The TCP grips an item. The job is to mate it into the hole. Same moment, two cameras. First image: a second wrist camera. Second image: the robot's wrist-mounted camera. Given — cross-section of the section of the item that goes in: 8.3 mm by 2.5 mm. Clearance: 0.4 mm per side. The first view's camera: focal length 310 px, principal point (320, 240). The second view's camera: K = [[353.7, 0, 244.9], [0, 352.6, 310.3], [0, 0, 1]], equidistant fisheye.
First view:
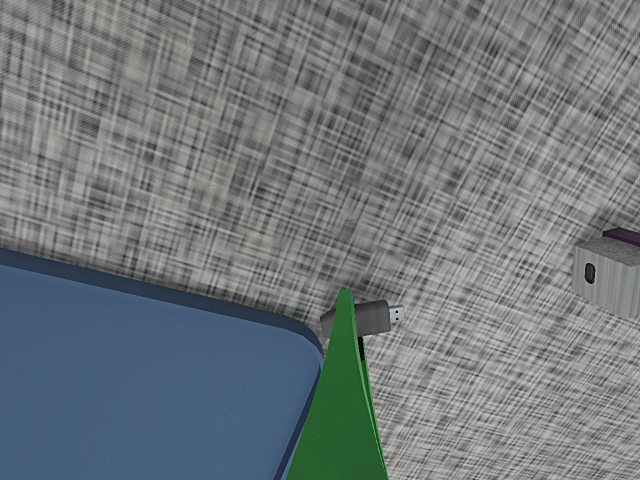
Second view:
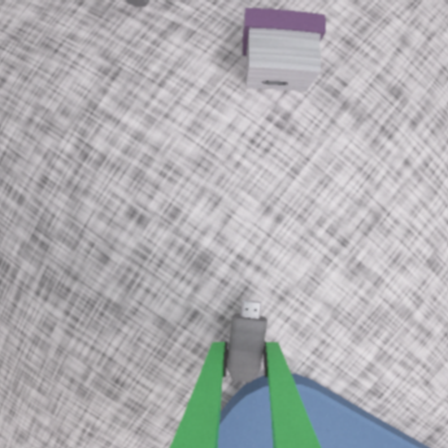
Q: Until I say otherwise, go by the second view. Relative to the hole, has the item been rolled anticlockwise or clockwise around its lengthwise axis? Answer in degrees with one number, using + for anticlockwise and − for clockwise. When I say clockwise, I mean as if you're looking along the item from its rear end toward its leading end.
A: 2.4
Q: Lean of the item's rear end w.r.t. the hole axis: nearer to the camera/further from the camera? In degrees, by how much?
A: Further, 0.7°
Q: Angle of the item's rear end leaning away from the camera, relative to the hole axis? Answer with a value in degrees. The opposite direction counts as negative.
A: 0.7
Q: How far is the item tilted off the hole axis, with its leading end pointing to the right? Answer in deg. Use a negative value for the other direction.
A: 6.0
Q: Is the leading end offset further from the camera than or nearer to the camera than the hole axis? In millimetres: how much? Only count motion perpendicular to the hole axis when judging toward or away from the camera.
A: Nearer, 2.0 mm
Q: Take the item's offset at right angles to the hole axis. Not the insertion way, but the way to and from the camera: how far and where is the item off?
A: 2.0 mm too close to the camera
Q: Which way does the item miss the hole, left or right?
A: left
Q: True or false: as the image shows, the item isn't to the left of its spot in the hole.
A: False
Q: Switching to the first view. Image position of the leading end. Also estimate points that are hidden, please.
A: (403, 312)
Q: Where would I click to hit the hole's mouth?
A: (589, 273)
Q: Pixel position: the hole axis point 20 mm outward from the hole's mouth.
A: (549, 284)
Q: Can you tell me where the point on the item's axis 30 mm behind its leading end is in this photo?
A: (337, 324)
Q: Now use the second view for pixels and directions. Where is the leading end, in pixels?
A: (252, 301)
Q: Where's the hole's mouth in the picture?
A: (275, 82)
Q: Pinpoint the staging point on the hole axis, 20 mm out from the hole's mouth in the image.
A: (274, 128)
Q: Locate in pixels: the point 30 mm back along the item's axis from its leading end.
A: (243, 365)
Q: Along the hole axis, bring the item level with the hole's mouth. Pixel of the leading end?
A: (255, 80)
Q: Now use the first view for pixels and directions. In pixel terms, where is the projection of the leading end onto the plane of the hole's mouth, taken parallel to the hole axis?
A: (593, 259)
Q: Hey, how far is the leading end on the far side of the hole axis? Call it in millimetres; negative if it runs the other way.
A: -5.8
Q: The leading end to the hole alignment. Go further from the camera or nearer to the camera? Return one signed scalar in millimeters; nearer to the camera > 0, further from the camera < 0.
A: -5.8
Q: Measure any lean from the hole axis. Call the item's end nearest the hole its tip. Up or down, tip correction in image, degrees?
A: Up 5.4°
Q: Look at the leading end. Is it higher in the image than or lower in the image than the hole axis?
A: Higher
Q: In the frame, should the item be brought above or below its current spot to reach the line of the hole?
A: Below
